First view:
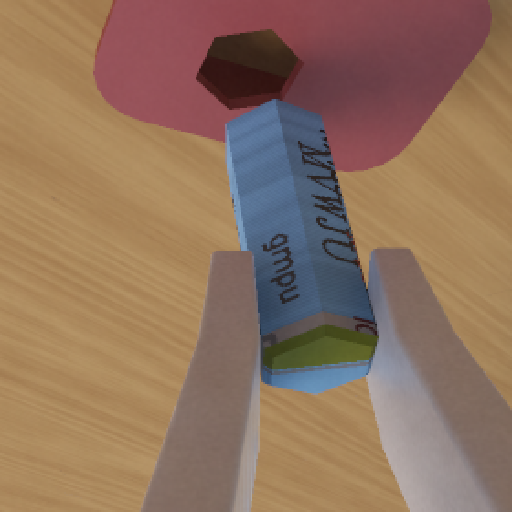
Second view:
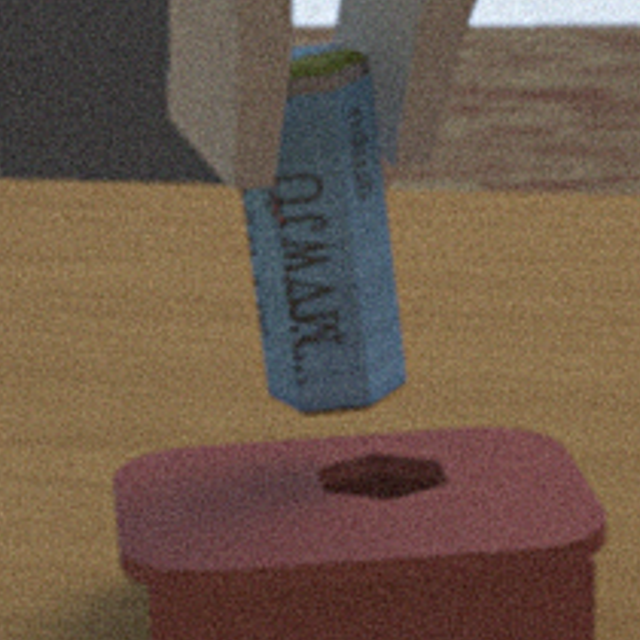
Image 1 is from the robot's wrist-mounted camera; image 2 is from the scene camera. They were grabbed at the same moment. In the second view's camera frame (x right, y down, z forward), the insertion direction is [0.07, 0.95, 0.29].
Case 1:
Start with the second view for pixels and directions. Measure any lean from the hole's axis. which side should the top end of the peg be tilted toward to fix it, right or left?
right
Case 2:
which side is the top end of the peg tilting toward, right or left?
left
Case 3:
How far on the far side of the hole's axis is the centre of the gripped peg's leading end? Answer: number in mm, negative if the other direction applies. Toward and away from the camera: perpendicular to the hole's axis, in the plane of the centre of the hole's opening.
3.2
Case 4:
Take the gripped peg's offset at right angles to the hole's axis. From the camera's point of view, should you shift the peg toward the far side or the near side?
The near side
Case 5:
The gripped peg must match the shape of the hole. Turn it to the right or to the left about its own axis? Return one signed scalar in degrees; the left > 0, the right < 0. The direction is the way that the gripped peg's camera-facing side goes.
22
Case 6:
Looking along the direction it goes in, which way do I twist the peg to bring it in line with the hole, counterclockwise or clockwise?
Twist it 22° clockwise.
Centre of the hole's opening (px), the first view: (249, 71)
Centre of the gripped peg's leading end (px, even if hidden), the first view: (271, 134)
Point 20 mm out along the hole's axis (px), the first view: (256, 146)
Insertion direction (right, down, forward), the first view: [-0.05, -0.77, 0.64]
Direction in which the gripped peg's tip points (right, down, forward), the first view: [-0.13, -0.78, 0.61]
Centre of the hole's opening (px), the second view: (382, 475)
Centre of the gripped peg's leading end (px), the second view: (338, 395)
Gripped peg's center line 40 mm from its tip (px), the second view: (304, 123)
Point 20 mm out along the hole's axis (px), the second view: (377, 341)
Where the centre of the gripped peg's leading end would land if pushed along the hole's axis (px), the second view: (341, 469)
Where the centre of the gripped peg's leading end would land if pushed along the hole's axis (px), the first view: (267, 93)
